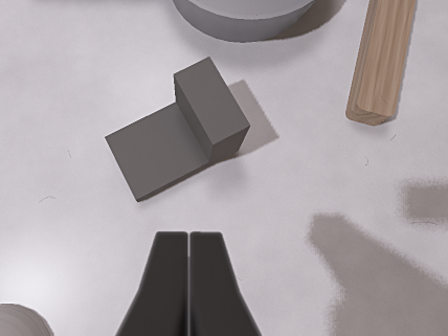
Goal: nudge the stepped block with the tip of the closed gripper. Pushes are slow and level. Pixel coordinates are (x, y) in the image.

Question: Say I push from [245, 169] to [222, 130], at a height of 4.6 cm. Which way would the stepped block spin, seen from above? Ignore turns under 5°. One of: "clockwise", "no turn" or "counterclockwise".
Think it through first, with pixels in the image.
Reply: In the image, it goes mostly up.
The center of mass is at [189, 129]. Projected to the push's height, it's at [190, 118].
The push's line passes right of the center of mass.
Pushing up, right of the center of mass, turns it counterclockwise.
Answer: counterclockwise
